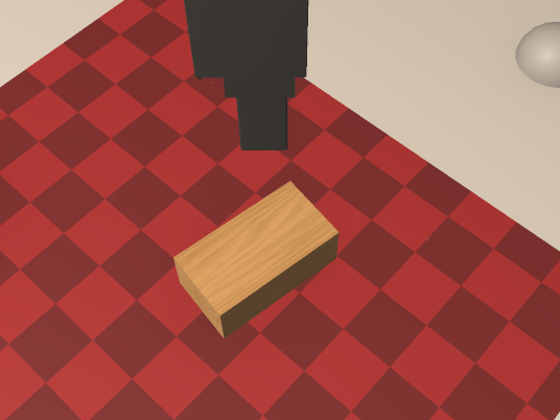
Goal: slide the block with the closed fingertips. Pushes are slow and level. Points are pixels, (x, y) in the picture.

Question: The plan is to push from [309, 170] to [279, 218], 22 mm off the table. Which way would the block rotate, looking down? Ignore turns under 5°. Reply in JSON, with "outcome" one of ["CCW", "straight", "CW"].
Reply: {"outcome": "straight"}
